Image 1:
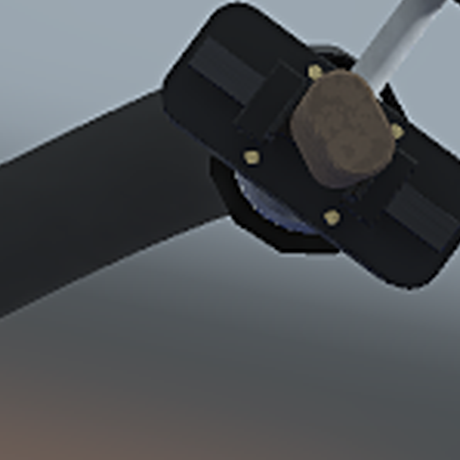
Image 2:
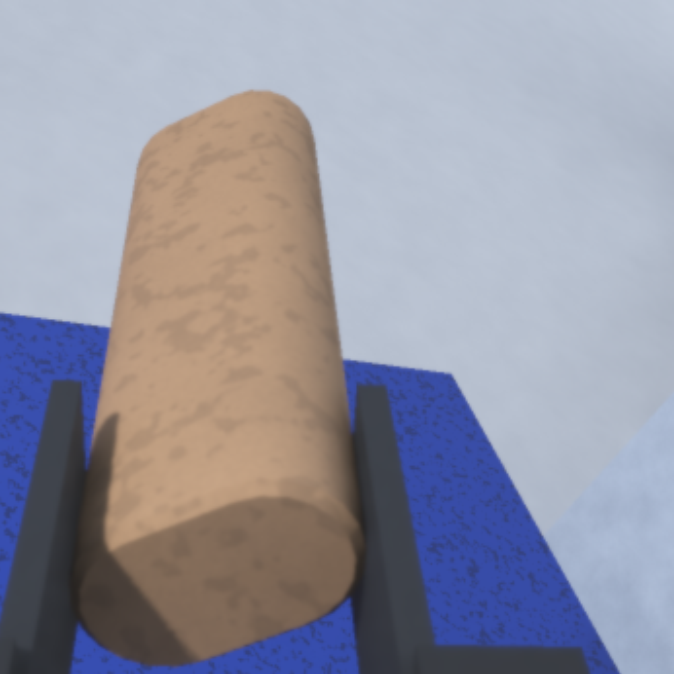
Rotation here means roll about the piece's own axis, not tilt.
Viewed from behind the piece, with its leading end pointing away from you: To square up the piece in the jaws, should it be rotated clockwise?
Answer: yes
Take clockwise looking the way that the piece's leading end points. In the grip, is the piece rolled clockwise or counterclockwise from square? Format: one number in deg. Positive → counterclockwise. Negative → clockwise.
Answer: 26.4
